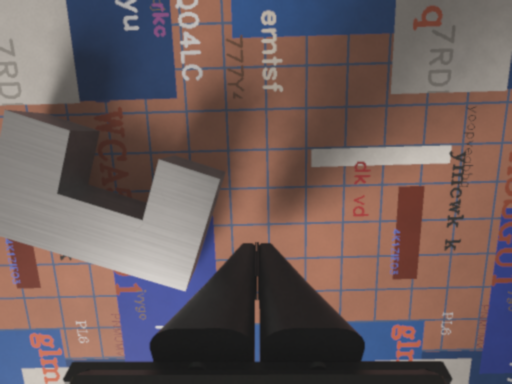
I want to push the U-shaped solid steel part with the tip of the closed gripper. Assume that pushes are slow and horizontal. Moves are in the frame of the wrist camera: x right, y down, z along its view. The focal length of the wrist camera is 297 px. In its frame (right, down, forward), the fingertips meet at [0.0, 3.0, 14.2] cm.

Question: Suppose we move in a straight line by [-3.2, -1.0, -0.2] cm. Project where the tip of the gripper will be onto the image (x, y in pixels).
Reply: [188, 232]

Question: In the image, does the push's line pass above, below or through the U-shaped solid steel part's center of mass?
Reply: Through it

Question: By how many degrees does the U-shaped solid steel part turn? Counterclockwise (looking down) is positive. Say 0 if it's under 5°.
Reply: 0

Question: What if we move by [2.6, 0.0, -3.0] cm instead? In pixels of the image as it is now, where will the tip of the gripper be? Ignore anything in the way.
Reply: [325, 270]

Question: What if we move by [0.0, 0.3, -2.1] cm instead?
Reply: [257, 271]

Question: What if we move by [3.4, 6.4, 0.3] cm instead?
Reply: [325, 382]

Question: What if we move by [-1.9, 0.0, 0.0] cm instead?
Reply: [216, 253]
